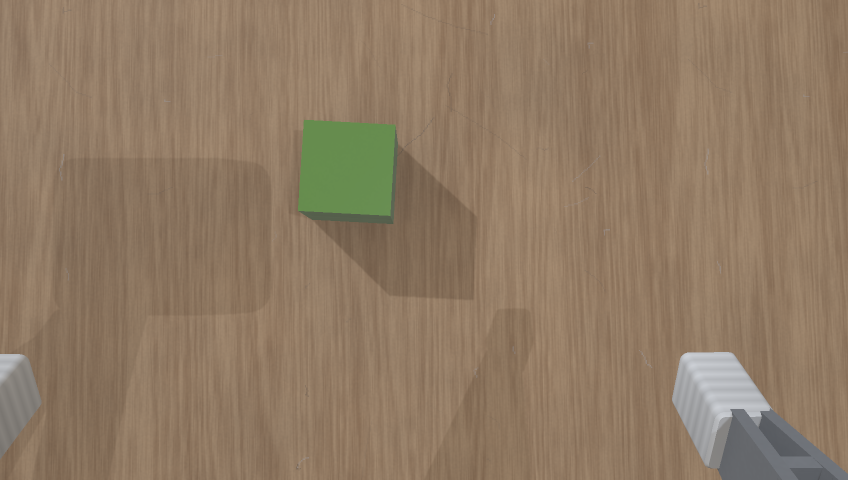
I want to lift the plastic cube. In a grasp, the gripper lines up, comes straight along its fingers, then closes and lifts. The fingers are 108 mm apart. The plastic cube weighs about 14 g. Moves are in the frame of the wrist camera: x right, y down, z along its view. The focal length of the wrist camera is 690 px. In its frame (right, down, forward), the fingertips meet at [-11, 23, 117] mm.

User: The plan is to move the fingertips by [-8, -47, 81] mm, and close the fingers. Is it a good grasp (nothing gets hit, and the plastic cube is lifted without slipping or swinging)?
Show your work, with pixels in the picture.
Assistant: Open fingertips: [166, 158] and [543, 158]
Their height above the table: 15 mm
Way in: clear.
The fingers overlap it by 13 mm from their tips.
Width at the pads: 25 mm
Once gripped, the pads press on it head-on.
Weight: about 14 g
Center of mass: [351, 174]
The pads can hold that.
Answer: Yes
